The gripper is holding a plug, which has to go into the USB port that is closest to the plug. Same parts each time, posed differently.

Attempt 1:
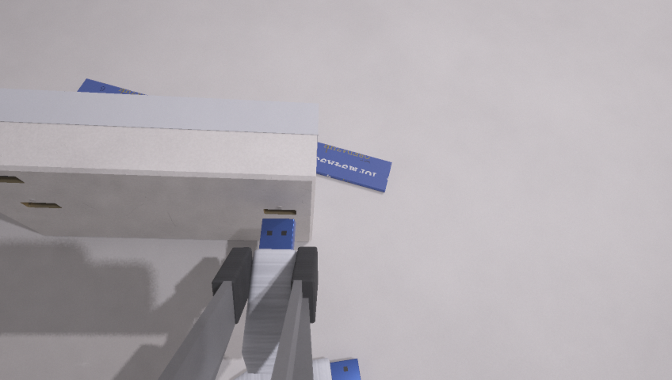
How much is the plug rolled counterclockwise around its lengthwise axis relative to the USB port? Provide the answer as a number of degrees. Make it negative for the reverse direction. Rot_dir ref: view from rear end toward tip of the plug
8
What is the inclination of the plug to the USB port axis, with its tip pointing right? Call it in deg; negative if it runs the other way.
2
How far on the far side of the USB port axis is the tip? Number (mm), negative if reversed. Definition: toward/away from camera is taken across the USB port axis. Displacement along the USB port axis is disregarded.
-5.9
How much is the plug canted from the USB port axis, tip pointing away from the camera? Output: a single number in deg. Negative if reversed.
0
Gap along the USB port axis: 5.7 mm

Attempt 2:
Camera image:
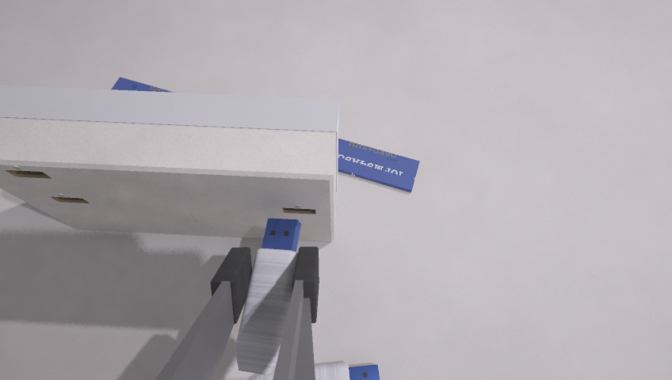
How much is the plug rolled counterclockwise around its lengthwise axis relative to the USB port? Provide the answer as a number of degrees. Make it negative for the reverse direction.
13
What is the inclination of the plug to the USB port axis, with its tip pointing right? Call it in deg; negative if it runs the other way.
5
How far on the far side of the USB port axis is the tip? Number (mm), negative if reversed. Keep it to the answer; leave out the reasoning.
-2.0
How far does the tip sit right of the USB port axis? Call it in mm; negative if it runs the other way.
-5.1
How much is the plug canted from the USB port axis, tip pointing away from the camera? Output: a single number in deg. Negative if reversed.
-1
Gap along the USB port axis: 5.1 mm

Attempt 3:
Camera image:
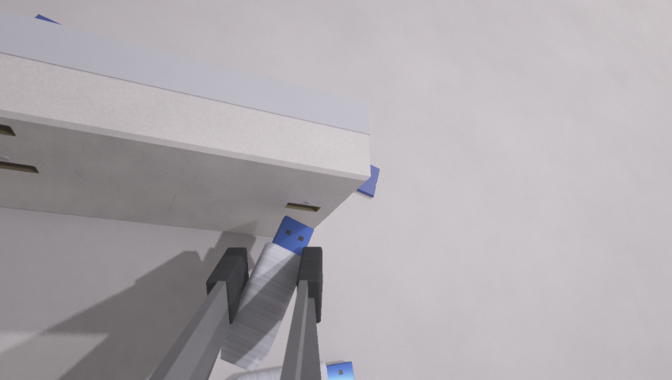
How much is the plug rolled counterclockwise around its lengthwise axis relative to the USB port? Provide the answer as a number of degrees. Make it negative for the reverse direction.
-1
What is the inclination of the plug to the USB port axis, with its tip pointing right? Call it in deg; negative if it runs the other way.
20
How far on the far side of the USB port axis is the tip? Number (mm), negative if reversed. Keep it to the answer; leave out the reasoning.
4.1
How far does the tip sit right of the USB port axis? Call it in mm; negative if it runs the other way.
-1.4
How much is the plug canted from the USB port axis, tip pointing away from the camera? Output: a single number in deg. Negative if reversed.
3
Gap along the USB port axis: 5.0 mm

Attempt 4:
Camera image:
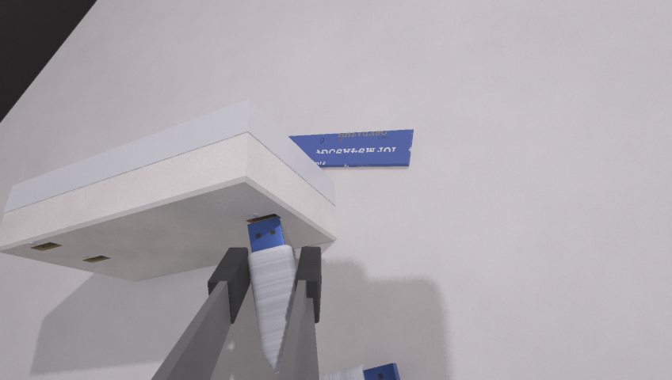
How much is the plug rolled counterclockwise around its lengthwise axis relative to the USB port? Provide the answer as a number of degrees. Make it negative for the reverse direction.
-24
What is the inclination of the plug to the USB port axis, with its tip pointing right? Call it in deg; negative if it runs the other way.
-10
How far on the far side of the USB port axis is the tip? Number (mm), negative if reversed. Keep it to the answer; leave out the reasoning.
0.3
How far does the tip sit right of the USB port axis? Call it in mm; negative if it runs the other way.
0.2
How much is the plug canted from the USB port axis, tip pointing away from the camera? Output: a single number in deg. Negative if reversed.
6
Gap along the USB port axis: 1.4 mm

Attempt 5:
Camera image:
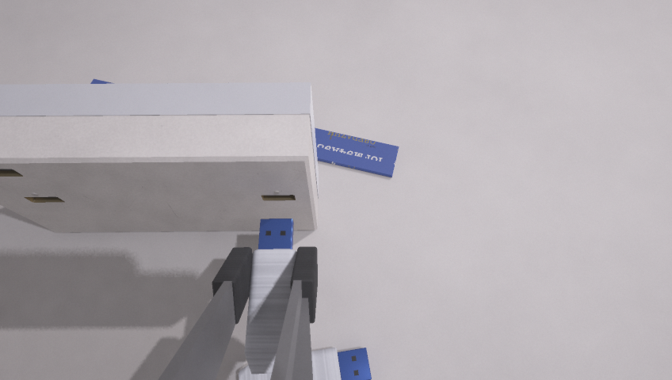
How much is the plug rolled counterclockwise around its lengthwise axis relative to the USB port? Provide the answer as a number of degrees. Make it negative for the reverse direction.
0
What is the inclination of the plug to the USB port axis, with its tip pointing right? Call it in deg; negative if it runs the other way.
0
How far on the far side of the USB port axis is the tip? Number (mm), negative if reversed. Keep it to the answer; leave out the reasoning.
0.0
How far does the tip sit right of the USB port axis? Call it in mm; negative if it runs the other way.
0.0
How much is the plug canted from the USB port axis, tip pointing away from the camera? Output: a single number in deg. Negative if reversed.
0
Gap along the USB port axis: 9.3 mm

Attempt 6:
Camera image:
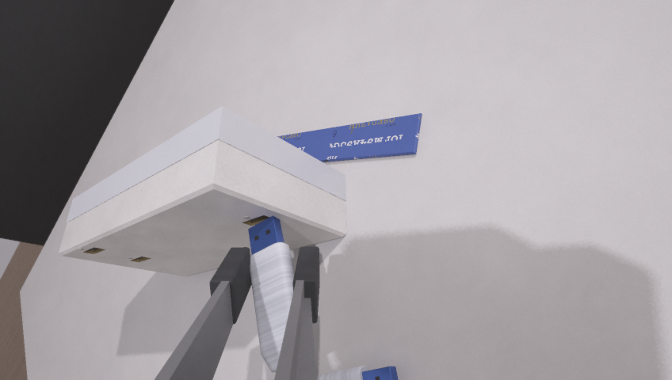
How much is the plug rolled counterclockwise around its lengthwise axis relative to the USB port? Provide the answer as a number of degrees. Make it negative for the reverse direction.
-10
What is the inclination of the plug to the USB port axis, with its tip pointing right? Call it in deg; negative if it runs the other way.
-11
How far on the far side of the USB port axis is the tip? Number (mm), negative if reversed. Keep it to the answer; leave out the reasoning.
-2.0
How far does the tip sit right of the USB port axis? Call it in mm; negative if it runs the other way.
2.4
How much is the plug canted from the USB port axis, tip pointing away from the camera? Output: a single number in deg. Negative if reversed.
13
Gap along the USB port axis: 1.8 mm

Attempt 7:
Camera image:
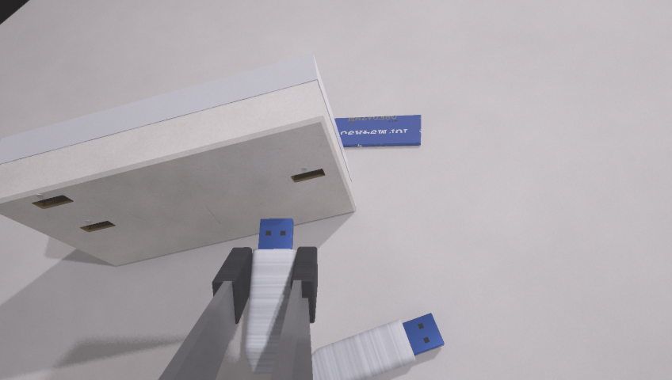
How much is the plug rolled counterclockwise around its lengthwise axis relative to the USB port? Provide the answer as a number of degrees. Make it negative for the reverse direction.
-11
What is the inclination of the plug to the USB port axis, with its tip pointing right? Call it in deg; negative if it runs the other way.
8
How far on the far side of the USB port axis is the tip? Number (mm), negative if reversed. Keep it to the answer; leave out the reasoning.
5.3
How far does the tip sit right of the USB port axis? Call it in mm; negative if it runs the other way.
-13.4
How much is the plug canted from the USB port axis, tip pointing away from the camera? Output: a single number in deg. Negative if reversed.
-6
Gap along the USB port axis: 15.0 mm

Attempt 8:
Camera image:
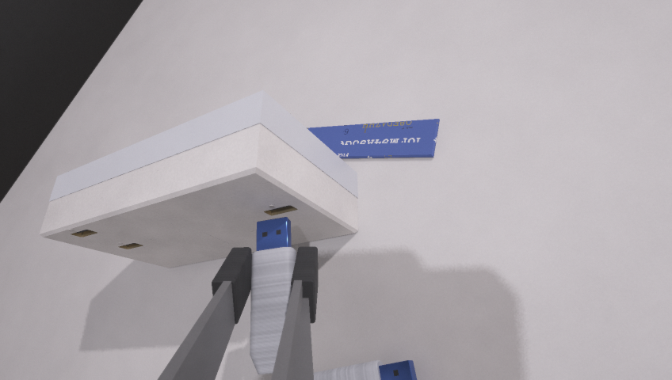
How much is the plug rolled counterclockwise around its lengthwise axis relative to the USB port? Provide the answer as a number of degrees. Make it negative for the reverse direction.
-17
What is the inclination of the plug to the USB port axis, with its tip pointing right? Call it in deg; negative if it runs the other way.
-4
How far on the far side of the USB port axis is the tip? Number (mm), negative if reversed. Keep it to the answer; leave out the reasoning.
0.8
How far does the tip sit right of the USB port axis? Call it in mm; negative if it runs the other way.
-2.3
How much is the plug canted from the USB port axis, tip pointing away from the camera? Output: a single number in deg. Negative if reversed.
3
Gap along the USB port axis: 4.0 mm
